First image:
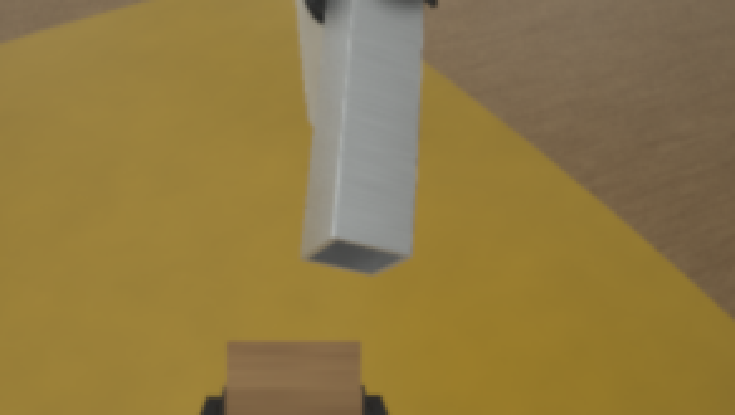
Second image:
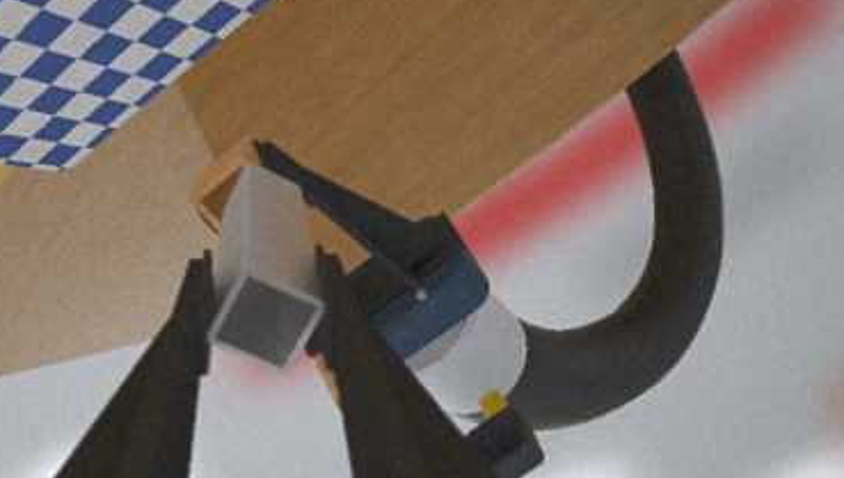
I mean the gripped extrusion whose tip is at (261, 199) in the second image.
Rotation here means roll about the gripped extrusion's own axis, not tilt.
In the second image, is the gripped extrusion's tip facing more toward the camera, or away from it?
Away
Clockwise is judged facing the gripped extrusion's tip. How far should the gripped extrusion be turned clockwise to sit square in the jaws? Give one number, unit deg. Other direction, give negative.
28
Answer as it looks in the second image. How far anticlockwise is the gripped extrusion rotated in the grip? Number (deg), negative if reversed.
-28
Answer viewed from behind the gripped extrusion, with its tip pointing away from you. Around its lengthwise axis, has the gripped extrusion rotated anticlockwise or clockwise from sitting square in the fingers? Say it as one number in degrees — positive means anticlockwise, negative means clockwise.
-28
